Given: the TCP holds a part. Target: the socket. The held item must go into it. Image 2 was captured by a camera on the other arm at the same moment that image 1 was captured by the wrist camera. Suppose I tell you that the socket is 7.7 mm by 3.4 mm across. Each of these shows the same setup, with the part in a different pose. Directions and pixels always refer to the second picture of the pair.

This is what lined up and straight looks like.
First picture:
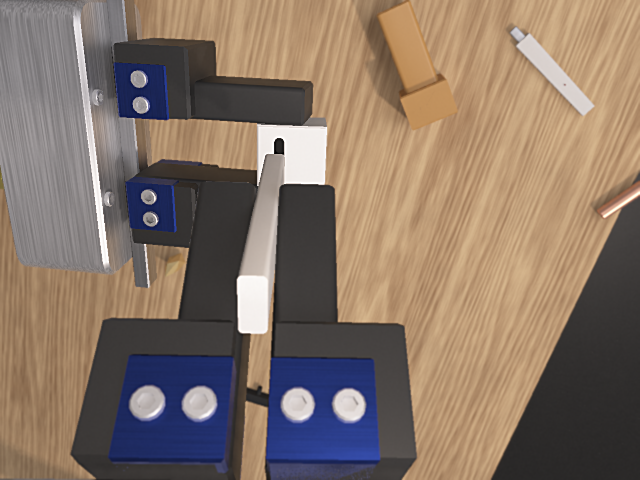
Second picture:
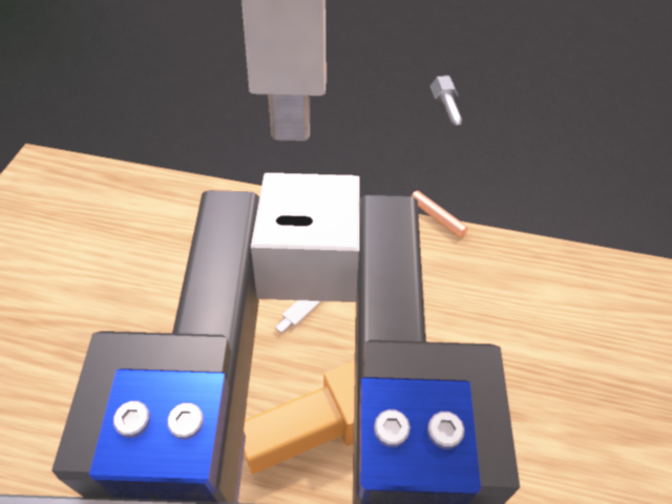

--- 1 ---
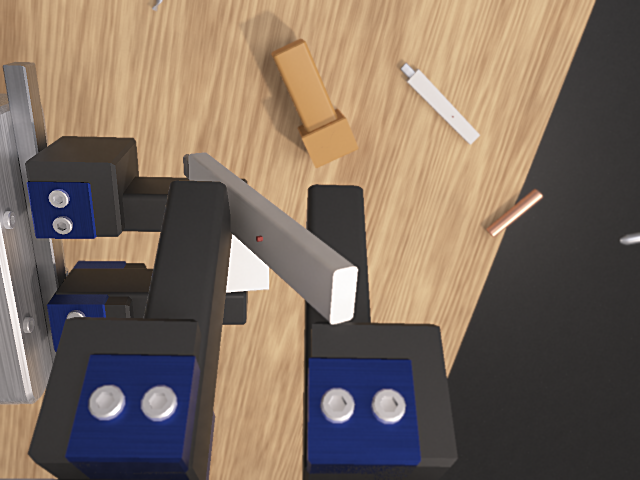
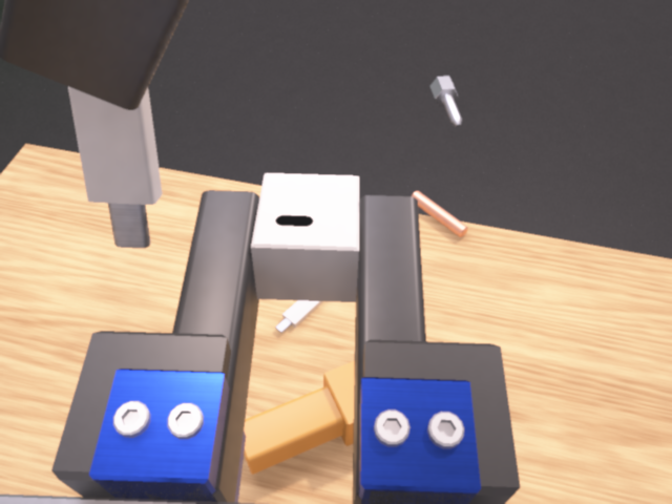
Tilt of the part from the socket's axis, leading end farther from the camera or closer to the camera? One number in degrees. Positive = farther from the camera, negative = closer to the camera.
-15.3

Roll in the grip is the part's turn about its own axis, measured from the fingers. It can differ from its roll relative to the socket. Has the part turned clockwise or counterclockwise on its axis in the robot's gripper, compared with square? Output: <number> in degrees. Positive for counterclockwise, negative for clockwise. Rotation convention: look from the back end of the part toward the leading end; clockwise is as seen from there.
-1.5

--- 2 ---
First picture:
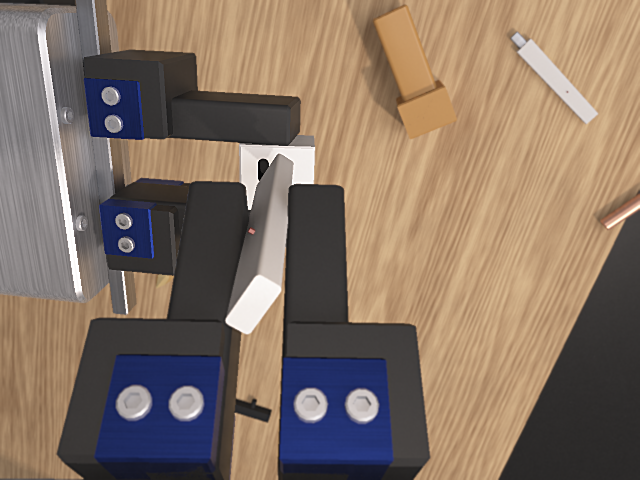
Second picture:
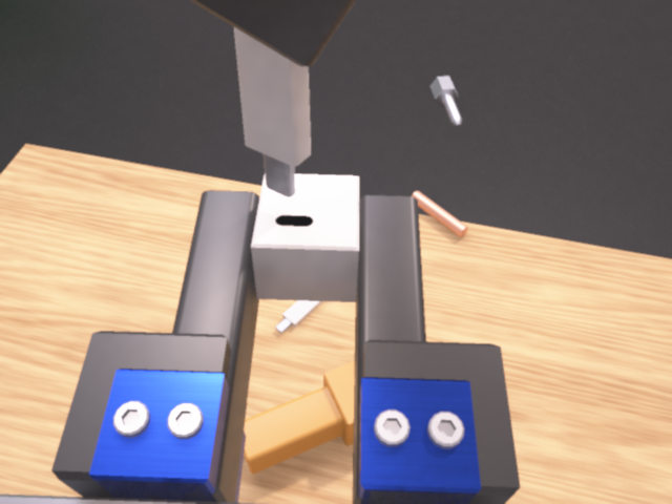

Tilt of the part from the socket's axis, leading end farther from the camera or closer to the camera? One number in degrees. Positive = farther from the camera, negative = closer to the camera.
0.0

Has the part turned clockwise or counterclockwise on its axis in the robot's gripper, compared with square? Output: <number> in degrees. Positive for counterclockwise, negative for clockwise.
-32.0

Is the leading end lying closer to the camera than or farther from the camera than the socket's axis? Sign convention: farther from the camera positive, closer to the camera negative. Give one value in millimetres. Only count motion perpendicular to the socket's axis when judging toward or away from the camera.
4.5

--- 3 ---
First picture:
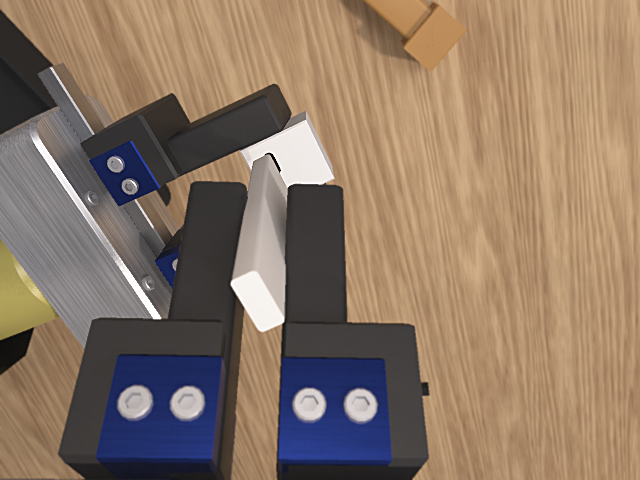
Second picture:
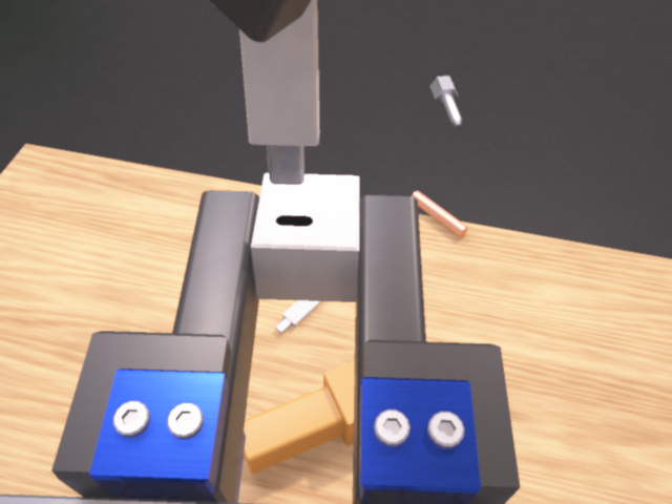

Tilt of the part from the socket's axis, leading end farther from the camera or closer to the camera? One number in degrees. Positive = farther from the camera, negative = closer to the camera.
-1.8

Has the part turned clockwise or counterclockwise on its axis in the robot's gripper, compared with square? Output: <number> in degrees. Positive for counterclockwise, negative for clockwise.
27.6

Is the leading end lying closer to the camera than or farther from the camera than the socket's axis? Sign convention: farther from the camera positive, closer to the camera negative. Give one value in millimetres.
1.0
